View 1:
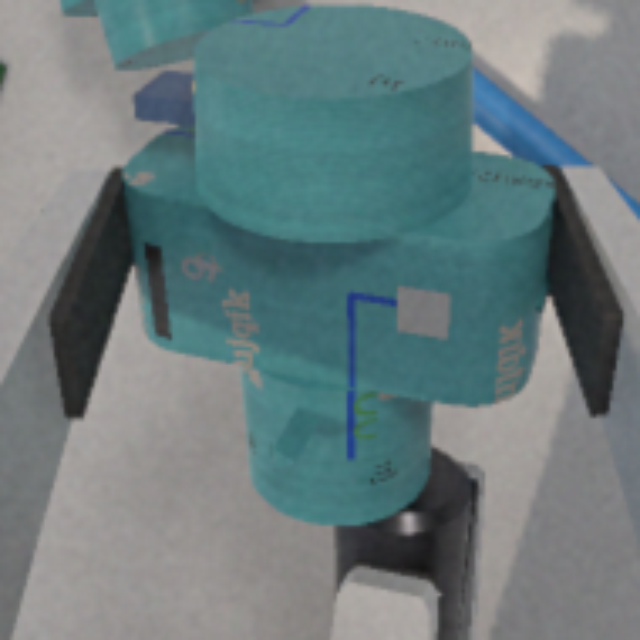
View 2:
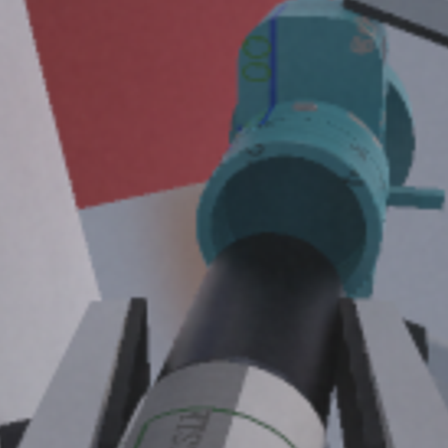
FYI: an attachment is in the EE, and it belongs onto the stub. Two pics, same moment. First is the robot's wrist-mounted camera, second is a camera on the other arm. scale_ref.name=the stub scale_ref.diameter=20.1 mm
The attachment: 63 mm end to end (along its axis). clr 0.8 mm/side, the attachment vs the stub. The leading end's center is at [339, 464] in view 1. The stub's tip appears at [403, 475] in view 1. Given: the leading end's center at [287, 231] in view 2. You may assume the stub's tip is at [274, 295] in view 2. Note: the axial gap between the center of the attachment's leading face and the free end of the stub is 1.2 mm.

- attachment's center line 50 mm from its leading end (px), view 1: [334, 147]
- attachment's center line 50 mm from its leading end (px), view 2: [323, 137]
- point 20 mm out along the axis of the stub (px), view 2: [289, 244]
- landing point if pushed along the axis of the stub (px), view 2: [286, 234]
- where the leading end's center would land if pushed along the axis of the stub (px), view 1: [339, 470]
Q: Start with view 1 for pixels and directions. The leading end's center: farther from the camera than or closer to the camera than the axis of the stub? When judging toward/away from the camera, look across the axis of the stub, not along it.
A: farther
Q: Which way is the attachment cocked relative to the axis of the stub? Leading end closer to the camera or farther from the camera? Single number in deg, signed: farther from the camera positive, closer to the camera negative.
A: +1
